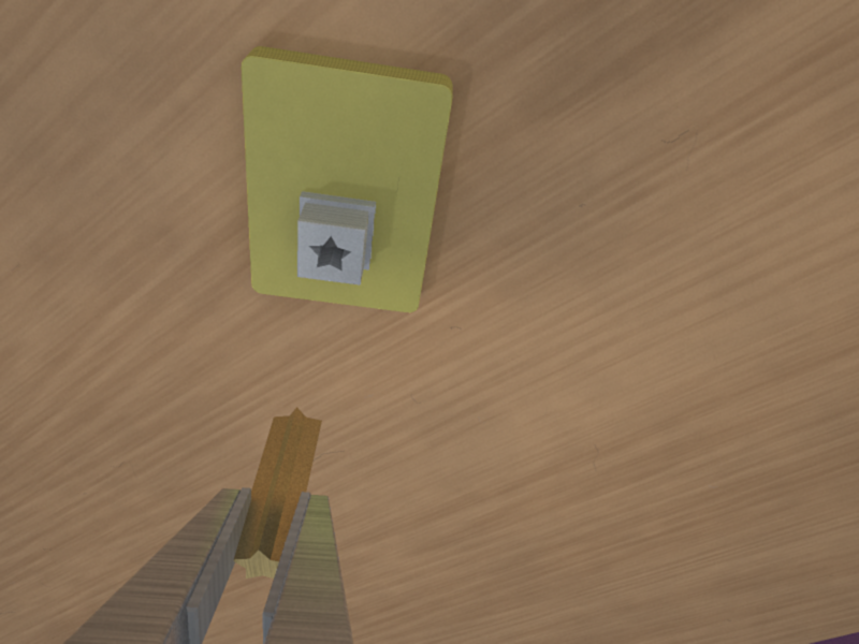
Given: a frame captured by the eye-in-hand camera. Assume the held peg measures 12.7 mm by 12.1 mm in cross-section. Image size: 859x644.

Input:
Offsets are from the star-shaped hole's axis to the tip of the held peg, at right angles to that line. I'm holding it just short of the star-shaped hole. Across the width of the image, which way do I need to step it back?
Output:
To the left.
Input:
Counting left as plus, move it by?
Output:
4.2 mm
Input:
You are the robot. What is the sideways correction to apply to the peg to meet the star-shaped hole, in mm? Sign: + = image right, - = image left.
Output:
-4.2 mm
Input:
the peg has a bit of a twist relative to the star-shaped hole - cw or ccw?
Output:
ccw
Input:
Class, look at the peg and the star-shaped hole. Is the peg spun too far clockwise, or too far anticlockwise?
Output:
anticlockwise
